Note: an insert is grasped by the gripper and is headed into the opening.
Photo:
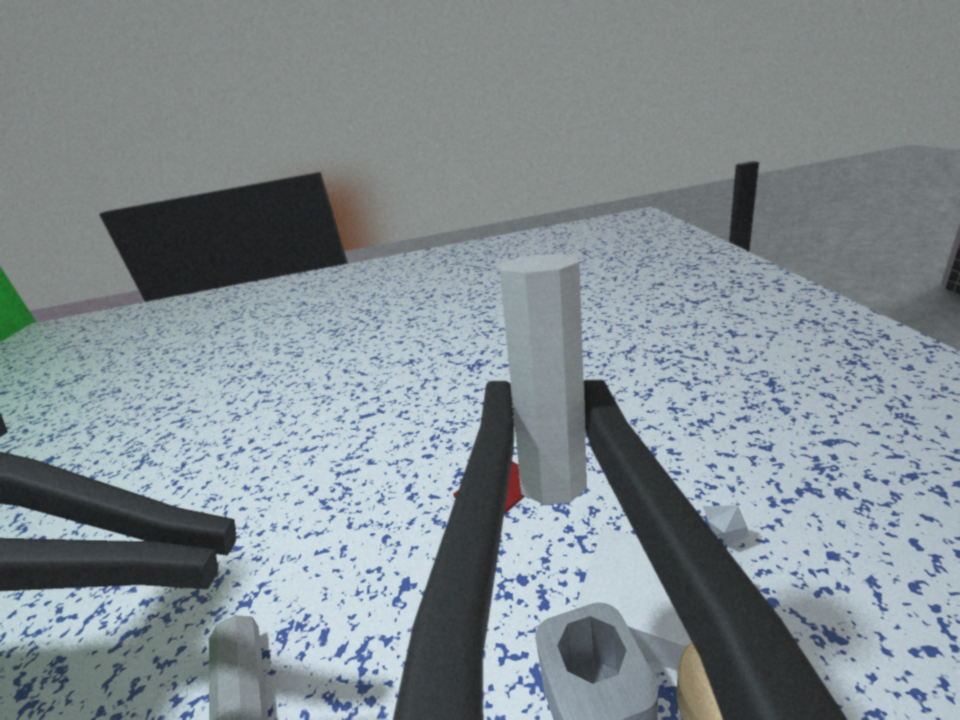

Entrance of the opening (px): (591, 648)
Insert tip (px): (552, 482)
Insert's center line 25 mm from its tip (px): (548, 422)
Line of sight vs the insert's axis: 53 degrees
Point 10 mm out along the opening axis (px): (590, 633)
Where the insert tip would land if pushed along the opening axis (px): (568, 625)

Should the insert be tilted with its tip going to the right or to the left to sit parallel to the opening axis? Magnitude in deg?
2 degrees right

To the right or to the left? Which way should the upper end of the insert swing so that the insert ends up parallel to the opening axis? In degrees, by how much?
2 degrees left

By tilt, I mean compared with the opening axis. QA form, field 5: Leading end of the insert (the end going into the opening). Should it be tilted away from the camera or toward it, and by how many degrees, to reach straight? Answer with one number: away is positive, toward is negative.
7°

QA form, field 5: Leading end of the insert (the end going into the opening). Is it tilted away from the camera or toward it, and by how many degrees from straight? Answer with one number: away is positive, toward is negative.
-7°

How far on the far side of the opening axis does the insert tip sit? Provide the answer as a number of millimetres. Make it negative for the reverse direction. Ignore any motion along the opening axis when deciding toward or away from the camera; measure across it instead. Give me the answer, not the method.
10.0

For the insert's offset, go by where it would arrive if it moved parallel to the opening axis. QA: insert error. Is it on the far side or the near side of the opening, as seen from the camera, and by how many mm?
Far side, 10.0 mm
